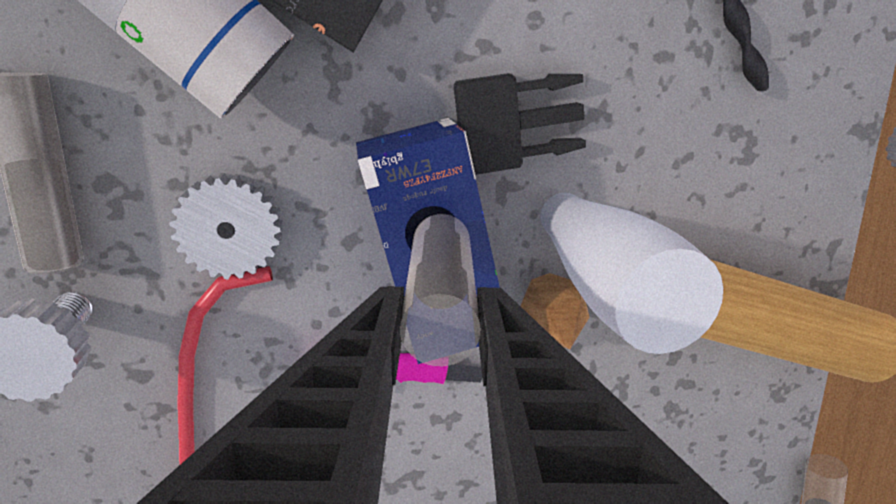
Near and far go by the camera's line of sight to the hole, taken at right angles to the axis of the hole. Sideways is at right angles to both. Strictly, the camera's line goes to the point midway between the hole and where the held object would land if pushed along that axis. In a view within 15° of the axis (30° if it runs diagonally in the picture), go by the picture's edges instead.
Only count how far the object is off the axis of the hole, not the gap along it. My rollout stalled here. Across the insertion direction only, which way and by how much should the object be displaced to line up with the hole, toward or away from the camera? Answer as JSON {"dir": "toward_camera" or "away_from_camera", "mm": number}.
{"dir": "toward_camera", "mm": 0.8}
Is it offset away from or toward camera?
Away
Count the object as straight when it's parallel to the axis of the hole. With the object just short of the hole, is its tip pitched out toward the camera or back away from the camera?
Back away from the camera
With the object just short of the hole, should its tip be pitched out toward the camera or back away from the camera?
Out toward the camera
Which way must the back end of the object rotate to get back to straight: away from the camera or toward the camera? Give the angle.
Away from the camera, 4°
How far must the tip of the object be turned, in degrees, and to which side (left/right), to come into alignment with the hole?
8 degrees, left
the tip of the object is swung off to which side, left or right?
right
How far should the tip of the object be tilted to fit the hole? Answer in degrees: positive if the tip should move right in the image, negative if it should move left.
-8°
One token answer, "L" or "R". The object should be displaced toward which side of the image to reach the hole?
L
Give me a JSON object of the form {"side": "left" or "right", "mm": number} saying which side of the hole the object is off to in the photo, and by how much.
{"side": "right", "mm": 1.6}
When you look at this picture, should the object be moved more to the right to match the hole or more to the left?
left
